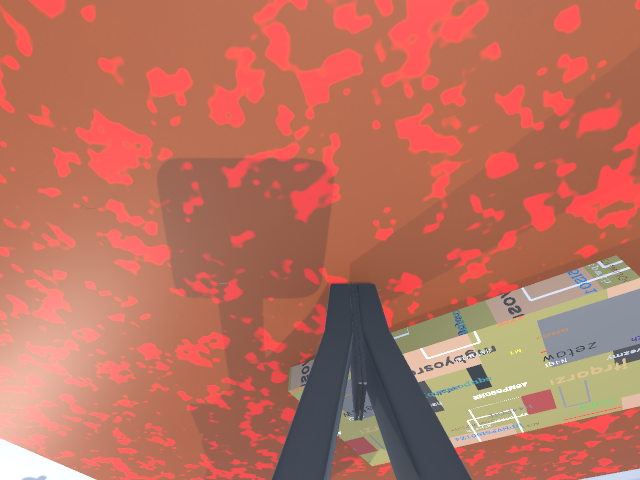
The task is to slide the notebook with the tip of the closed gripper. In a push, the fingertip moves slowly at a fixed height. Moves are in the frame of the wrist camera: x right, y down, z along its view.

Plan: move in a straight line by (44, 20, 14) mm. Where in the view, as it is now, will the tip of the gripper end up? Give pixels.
(459, 347)

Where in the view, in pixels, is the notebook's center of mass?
(465, 385)

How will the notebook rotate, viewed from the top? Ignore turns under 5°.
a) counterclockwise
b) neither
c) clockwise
c
